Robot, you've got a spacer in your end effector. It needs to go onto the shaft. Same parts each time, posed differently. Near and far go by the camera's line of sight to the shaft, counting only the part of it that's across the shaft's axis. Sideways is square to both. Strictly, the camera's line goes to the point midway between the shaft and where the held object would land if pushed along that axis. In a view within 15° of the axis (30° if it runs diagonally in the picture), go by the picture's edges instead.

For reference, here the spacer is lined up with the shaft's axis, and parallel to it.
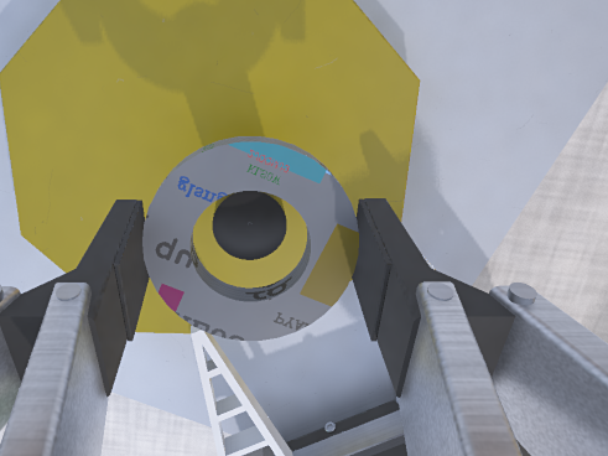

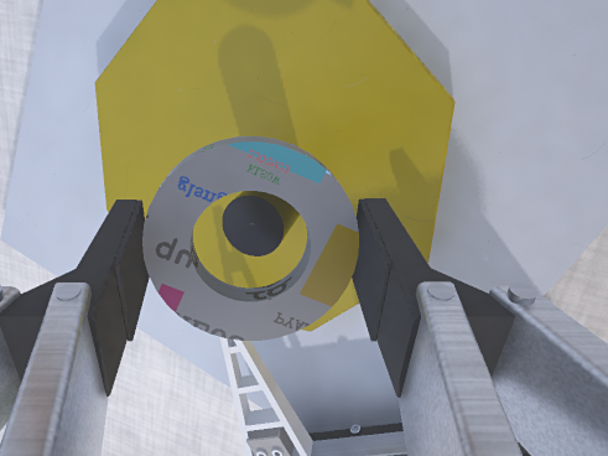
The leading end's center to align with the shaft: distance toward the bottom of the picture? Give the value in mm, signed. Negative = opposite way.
8
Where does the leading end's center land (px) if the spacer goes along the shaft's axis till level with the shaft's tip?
(275, 206)
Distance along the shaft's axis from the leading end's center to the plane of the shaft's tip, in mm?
25 mm

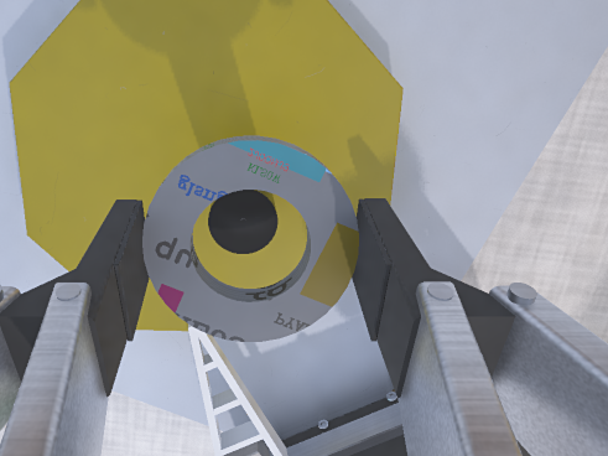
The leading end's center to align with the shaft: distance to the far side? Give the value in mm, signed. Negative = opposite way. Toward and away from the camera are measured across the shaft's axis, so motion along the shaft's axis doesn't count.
2
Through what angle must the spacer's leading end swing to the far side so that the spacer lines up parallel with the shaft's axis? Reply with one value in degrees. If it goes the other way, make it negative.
0
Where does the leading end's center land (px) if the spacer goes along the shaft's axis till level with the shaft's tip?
(249, 217)
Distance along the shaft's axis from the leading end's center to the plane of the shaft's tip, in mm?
18 mm

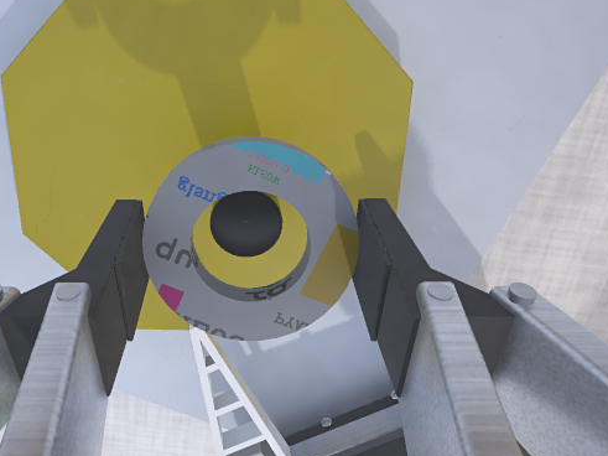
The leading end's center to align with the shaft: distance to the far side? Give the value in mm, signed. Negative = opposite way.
1
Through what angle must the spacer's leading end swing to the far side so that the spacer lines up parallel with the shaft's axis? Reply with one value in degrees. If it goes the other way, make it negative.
0
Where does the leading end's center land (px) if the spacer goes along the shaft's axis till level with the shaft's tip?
(249, 221)
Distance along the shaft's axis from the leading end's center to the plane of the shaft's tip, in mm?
12 mm

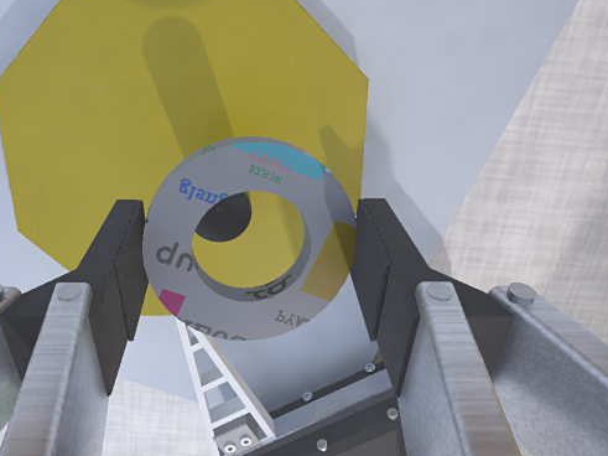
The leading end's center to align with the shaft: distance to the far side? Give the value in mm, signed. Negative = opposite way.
3
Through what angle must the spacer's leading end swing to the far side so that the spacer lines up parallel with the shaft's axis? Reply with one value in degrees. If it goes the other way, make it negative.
0
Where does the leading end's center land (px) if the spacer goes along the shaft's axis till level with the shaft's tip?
(245, 203)
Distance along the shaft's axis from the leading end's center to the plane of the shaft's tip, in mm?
28 mm

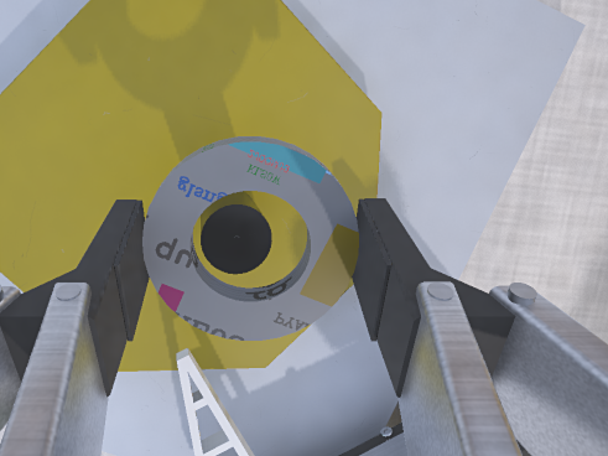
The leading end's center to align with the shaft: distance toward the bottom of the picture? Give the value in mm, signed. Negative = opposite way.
4
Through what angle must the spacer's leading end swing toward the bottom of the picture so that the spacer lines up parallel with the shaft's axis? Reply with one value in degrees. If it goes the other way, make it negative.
9
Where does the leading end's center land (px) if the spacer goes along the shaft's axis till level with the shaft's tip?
(245, 226)
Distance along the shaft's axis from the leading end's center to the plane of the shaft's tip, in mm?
Hard to tell from nearly end-on: roughly 3 to 19 mm. A look from the side would help.

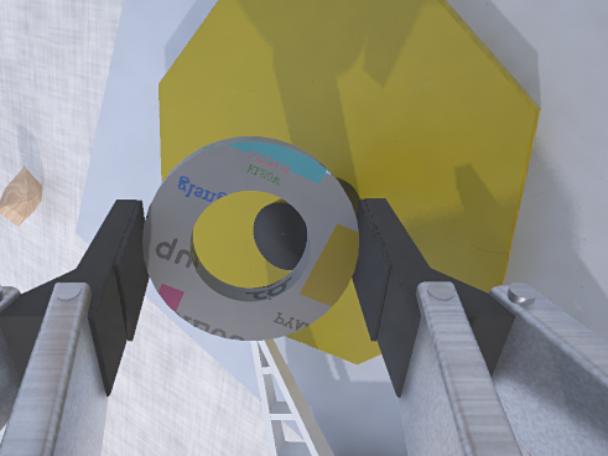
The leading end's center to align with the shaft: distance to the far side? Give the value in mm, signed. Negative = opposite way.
3
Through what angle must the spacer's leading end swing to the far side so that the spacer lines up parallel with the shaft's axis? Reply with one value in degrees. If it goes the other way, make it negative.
-27
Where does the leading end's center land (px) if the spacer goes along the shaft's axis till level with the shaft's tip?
(281, 219)
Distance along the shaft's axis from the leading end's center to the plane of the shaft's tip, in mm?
18 mm

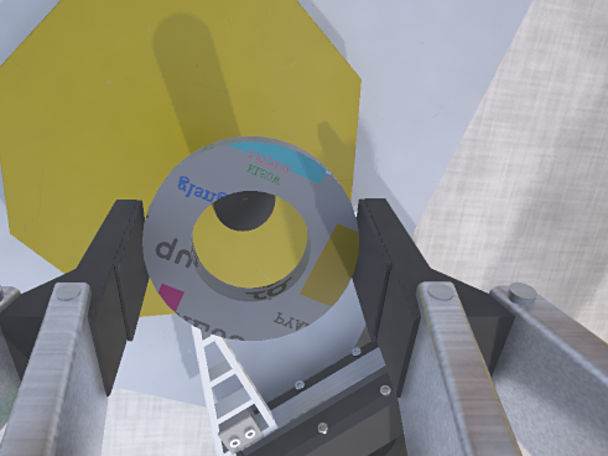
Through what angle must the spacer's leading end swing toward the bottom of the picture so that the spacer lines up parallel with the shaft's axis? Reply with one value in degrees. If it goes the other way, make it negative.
2
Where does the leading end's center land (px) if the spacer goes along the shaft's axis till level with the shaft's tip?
(228, 202)
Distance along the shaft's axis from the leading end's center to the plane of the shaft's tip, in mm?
33 mm
